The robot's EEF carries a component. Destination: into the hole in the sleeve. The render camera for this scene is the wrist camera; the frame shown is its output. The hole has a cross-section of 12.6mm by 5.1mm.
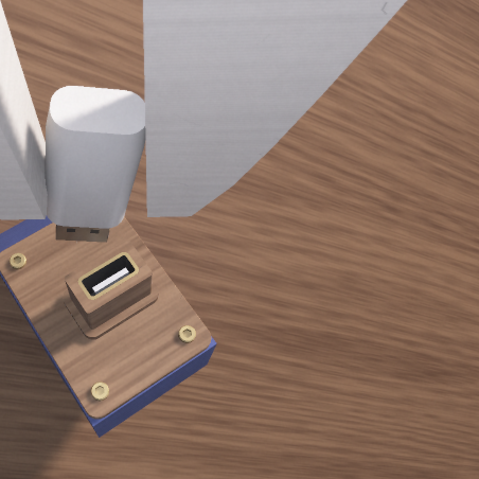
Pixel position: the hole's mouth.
(108, 275)

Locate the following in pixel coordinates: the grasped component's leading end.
(81, 232)

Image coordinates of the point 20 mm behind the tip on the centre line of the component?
(87, 190)

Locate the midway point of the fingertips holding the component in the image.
(97, 186)

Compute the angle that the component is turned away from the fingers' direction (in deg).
10.8

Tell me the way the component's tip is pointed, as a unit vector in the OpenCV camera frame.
[-0.15, 0.38, 0.91]

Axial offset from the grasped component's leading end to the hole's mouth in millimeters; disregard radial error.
8.5 mm

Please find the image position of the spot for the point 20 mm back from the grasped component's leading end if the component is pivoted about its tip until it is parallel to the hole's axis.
(72, 187)

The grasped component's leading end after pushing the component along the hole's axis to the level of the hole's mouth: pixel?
(84, 248)

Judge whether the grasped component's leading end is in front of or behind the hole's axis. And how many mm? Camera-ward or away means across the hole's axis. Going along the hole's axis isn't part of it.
8.3 mm behind

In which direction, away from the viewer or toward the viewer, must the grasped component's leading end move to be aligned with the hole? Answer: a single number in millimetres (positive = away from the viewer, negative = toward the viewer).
-8.3

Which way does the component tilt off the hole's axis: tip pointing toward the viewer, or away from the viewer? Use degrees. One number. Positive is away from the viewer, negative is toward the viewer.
2.6

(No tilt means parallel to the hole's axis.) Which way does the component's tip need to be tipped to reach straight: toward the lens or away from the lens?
Toward the lens, by 2.6°.

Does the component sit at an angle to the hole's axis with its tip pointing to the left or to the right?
left

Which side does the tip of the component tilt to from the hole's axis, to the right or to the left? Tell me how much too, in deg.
8.4° left

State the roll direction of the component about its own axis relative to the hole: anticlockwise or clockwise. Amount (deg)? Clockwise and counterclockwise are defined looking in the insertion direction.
32.5° clockwise

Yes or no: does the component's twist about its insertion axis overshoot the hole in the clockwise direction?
Yes

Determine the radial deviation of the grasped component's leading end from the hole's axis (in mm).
9.5
